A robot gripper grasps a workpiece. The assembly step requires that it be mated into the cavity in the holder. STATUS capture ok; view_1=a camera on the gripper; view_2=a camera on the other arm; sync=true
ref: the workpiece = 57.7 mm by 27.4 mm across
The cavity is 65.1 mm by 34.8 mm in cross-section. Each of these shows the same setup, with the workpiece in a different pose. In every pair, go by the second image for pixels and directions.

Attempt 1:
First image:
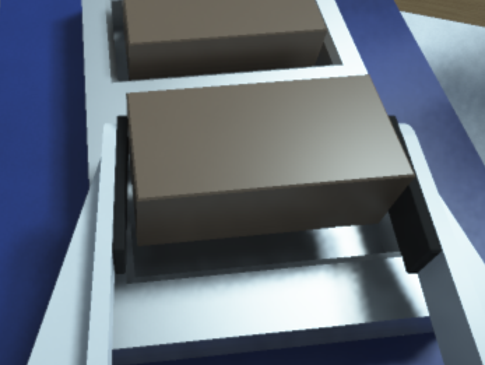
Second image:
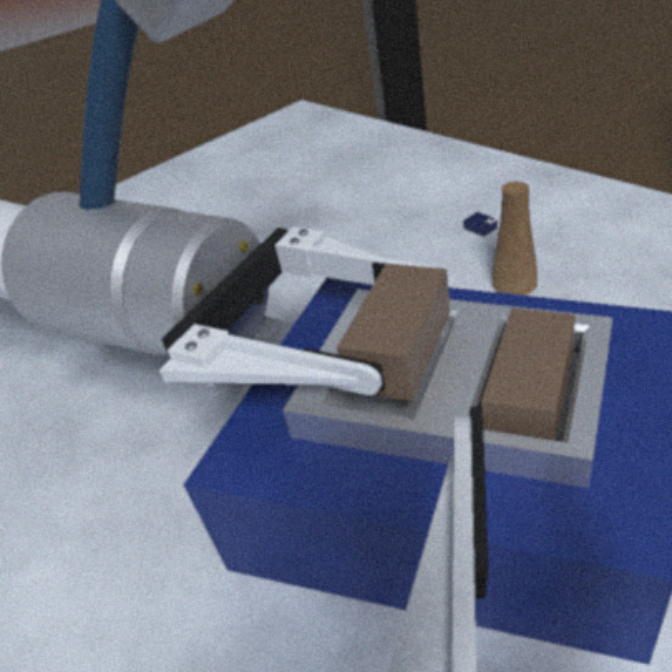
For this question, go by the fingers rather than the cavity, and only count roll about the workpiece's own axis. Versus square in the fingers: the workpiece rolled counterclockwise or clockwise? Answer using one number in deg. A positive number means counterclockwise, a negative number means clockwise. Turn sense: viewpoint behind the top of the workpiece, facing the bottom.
6
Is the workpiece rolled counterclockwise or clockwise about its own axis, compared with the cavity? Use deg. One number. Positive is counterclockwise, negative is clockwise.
0
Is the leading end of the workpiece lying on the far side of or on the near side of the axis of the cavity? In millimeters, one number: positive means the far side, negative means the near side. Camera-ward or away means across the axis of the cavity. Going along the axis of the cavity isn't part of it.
1.4
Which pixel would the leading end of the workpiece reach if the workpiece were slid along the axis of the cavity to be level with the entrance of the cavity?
(401, 351)

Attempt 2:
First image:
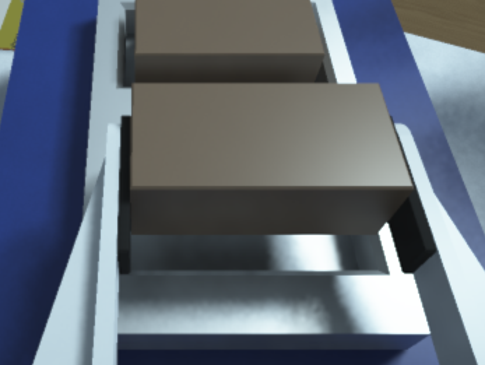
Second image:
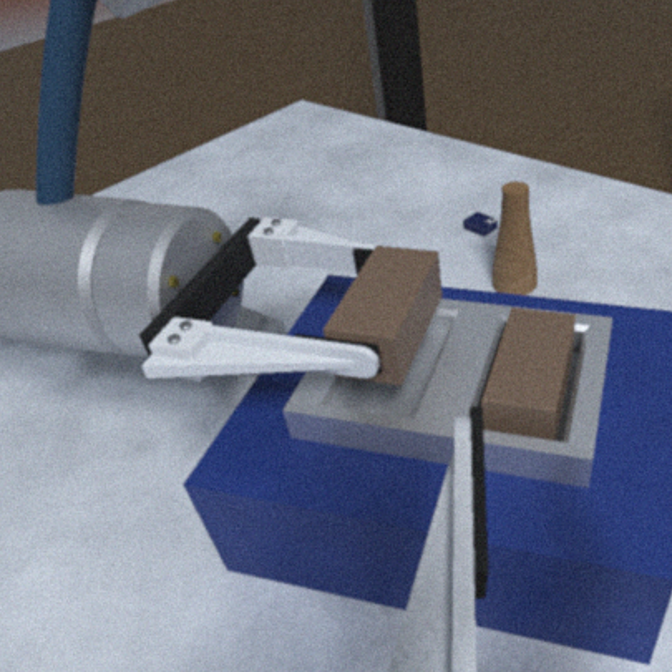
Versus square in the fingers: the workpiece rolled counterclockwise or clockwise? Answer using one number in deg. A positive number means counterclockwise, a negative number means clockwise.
0
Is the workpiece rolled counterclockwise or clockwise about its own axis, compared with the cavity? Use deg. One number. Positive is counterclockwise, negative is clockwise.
0
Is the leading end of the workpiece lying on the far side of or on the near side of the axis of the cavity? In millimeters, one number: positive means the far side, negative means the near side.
0.0
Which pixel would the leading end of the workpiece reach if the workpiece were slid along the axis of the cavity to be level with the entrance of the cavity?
(394, 354)

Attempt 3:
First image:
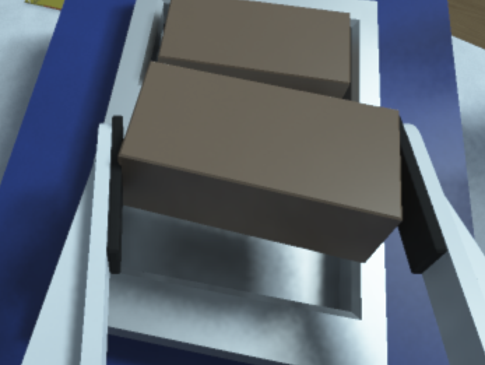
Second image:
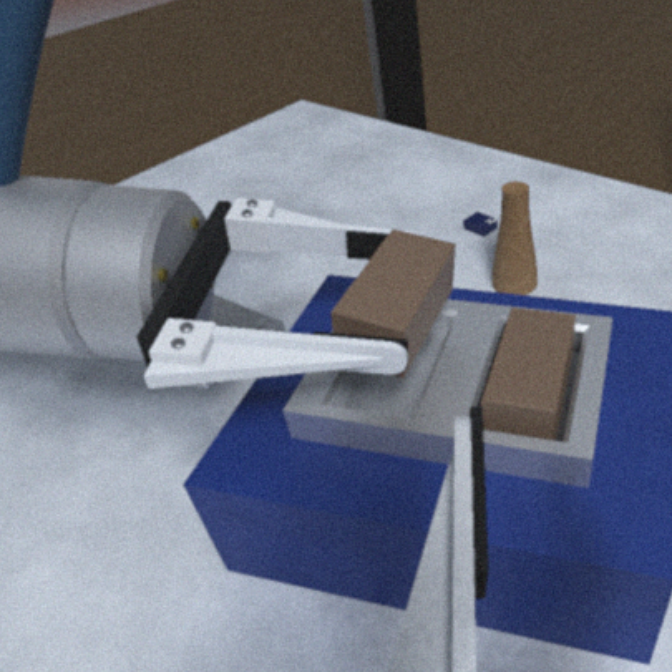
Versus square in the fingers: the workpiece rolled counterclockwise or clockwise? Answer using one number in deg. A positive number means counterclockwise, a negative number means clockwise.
-15
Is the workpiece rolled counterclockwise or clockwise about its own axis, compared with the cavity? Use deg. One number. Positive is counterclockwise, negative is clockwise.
-3
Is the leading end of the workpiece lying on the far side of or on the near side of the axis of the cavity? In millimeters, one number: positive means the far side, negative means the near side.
-2.8
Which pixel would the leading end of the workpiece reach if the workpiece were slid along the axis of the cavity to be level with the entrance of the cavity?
(402, 357)
